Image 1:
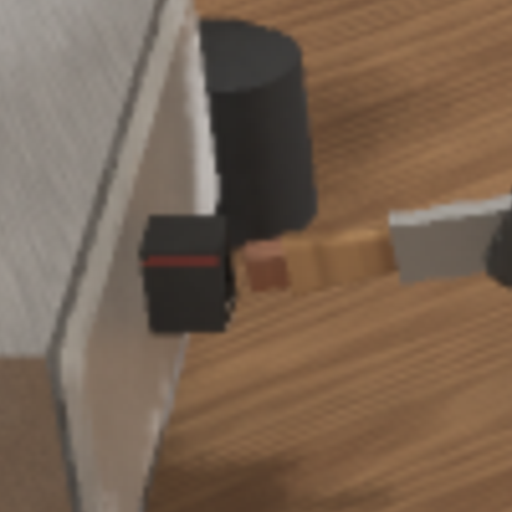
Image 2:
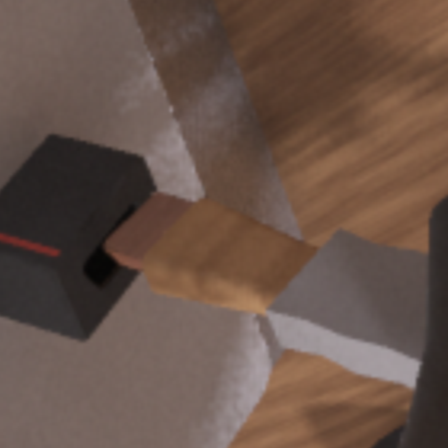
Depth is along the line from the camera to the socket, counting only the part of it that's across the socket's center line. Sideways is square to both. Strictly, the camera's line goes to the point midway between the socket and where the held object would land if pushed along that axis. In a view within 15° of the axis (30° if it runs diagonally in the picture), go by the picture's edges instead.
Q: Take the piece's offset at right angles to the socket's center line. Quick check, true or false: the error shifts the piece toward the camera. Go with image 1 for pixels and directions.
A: False

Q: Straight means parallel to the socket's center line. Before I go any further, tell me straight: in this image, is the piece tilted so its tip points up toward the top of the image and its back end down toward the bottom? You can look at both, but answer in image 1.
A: No

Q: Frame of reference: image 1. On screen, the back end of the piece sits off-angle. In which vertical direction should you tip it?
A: Down

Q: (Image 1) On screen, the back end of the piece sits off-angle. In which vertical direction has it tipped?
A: Up
